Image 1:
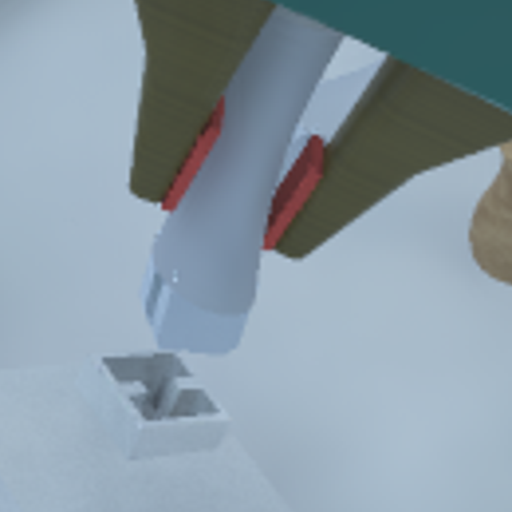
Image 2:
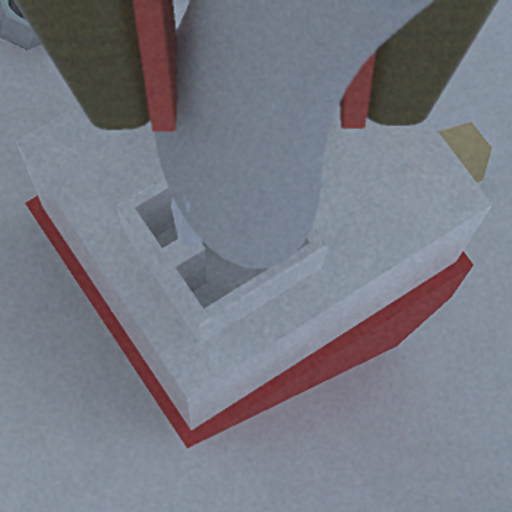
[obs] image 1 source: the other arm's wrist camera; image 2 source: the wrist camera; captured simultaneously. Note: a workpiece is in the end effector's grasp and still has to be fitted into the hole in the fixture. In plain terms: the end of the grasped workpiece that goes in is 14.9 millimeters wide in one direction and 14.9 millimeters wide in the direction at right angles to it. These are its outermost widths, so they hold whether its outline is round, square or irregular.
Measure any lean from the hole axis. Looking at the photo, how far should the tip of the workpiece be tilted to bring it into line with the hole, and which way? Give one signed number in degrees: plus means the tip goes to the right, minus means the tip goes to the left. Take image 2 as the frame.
5.9°
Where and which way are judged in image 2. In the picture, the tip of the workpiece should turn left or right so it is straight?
right
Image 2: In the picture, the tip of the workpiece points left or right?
left
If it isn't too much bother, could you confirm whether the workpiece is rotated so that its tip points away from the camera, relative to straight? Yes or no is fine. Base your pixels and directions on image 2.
Yes
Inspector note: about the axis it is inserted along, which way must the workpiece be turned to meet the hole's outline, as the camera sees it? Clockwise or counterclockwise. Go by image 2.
counterclockwise
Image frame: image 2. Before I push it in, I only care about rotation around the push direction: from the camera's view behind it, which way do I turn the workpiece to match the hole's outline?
Counterclockwise
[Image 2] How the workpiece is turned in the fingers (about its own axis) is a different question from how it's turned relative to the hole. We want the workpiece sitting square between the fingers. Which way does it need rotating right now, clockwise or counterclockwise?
It needs rotating clockwise, by 12.7°.
